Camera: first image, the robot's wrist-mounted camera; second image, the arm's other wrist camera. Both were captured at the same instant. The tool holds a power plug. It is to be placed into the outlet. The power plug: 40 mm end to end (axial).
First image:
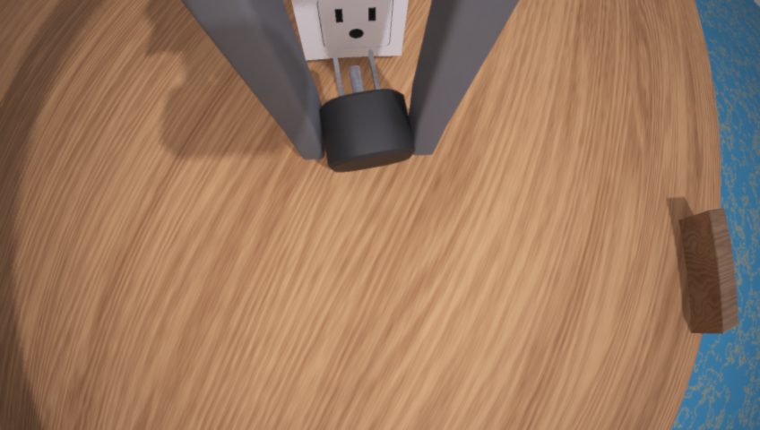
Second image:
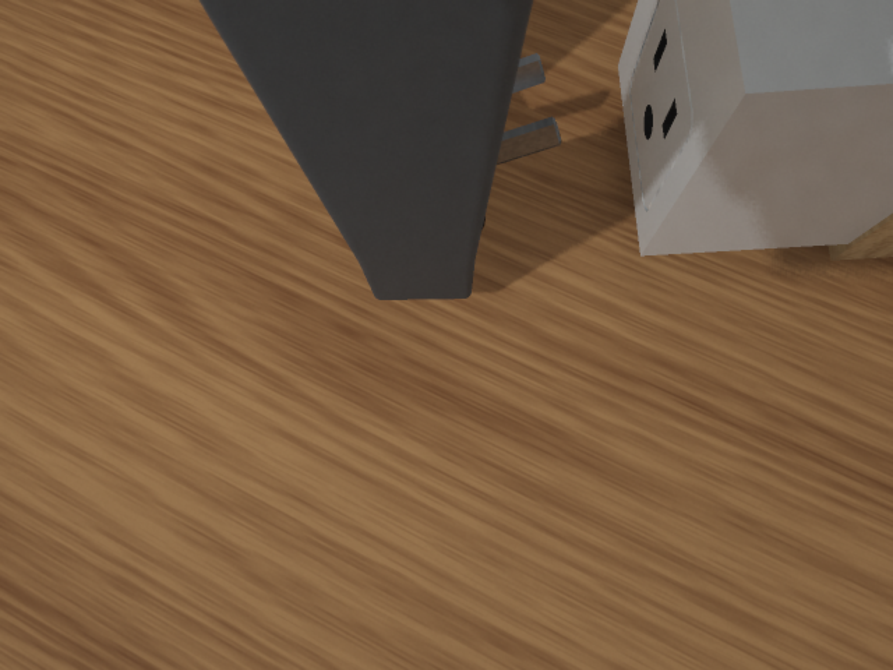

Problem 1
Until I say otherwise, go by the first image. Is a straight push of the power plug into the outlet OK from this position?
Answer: Not yet. Tilt the power plug's rear end 8 deg left and 14 deg towards the camera, pivoting on its tip. Roll it 2 deg clockwise, as seen from its rear end. Move the power plug 1.4 mm right and 3.7 mm towards the camera. Then guide it straight in.
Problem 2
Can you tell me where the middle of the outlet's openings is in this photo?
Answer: (355, 23)
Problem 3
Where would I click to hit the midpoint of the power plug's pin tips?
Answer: (353, 61)
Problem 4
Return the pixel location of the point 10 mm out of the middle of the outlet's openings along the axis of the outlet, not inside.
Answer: (356, 41)
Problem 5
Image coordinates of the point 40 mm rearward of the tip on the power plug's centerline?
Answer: (372, 162)
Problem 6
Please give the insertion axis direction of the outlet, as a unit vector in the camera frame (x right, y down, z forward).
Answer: [-0.06, -0.97, 0.23]
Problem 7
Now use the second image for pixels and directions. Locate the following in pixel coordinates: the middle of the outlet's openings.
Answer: (656, 103)
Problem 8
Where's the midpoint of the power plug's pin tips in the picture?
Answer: (554, 114)
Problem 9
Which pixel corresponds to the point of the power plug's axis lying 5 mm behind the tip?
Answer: (527, 123)
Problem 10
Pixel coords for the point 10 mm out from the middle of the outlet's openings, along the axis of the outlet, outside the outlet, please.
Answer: (597, 107)
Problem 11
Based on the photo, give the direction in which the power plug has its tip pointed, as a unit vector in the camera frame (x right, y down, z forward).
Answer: [0.94, -0.24, -0.25]
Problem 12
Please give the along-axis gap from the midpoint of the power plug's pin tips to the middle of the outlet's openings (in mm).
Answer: 16.8 mm
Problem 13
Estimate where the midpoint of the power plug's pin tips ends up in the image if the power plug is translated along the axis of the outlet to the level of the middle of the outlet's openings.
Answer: (650, 108)
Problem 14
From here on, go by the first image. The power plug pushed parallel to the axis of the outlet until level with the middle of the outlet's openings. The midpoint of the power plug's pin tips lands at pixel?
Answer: (352, 30)
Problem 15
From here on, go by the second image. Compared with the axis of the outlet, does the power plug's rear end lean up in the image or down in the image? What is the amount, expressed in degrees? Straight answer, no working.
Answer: down, 14 deg
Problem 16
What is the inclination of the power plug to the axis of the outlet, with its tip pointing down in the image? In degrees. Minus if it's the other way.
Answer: -14
